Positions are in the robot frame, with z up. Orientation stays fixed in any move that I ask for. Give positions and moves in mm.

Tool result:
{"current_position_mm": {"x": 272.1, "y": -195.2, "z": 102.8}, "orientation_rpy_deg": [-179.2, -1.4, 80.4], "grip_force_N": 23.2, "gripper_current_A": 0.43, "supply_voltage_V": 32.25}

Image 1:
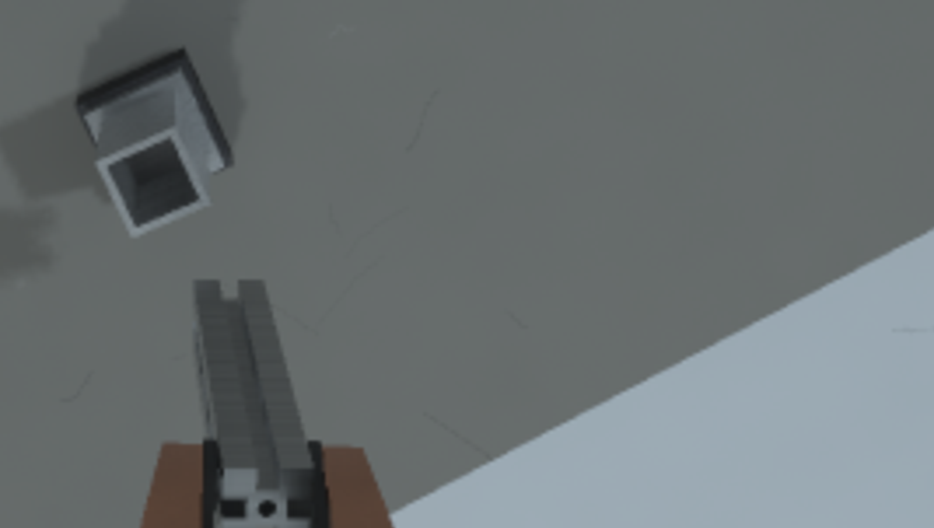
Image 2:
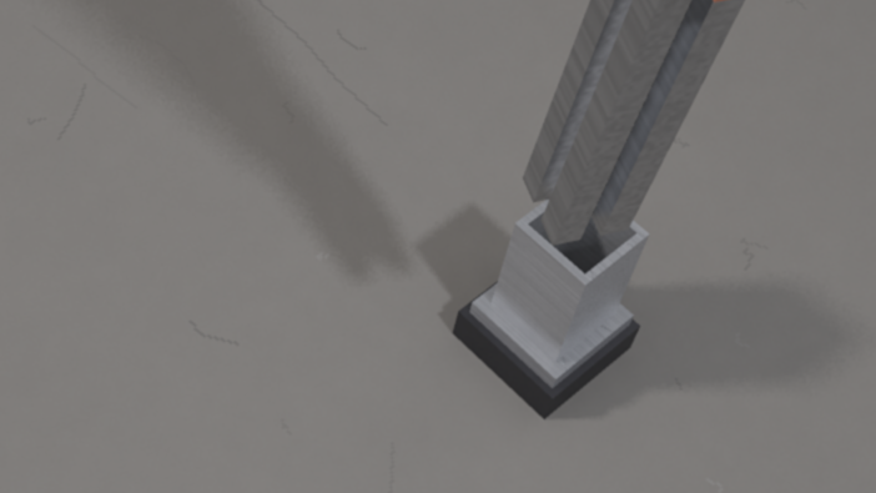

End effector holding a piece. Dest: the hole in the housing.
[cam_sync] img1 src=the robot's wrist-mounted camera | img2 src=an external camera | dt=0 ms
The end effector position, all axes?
{"x": 272.1, "y": -195.2, "z": 102.8}
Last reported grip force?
23.2 N
